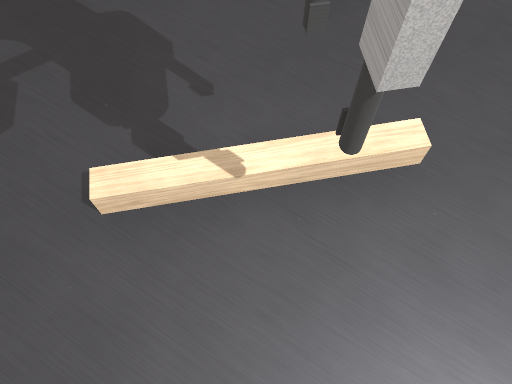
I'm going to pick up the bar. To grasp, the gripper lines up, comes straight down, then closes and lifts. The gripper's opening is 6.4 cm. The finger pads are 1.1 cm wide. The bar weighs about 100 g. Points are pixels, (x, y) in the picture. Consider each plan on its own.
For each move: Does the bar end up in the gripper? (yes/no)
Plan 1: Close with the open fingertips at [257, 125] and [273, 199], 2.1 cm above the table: yes
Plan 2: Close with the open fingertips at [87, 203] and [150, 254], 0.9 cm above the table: no
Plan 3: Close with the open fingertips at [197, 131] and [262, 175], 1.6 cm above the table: no
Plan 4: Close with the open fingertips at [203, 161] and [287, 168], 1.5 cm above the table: no
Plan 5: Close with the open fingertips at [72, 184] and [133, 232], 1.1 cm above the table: no
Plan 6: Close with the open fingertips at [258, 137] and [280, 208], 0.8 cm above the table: yes
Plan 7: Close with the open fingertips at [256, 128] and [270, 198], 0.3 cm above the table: yes
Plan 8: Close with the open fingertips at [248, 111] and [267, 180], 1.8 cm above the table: yes
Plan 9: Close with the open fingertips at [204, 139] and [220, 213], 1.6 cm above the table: yes
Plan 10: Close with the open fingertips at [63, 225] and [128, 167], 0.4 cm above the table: no
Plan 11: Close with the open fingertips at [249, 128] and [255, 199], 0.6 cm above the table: yes
